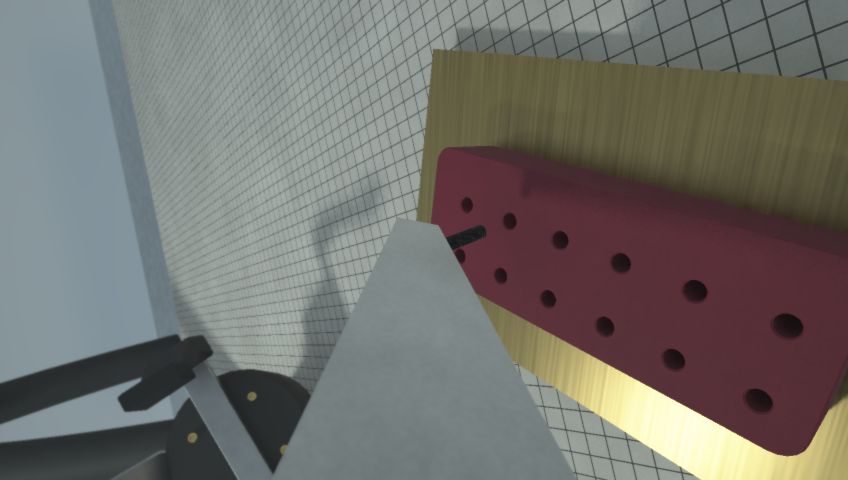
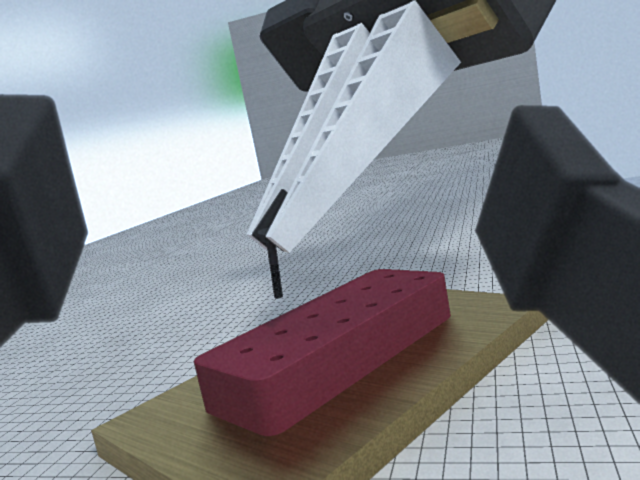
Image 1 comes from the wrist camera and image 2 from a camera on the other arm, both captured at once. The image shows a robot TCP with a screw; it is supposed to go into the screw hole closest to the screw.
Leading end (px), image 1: (482, 231)
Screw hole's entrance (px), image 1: (509, 221)
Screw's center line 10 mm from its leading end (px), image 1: (456, 241)
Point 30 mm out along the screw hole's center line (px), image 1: (439, 234)
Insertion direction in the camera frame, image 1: [0.74, -0.14, 0.66]
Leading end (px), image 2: (278, 296)
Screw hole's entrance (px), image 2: (281, 331)
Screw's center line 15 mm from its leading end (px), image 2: (273, 263)
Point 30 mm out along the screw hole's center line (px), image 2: (266, 264)
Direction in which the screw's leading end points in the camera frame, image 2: [0.10, 0.94, 0.31]
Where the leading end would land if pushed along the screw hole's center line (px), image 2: (285, 329)
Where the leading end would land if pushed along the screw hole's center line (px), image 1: (514, 224)
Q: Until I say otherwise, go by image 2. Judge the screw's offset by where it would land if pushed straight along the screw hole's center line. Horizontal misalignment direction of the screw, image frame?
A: right
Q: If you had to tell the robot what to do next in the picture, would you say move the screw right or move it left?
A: I'd say move it left.
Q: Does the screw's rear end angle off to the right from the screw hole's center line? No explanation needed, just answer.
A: Yes
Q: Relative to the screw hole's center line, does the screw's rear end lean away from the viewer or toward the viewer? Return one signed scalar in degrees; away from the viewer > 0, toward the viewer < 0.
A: -9
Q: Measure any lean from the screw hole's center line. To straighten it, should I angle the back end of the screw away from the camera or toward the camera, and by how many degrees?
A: Away from the camera, 9 degrees
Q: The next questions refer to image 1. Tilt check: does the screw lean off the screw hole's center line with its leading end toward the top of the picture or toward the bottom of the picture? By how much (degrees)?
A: 7° up
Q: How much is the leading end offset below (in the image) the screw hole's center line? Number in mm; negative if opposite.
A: +1.4
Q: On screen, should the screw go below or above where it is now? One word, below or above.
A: above
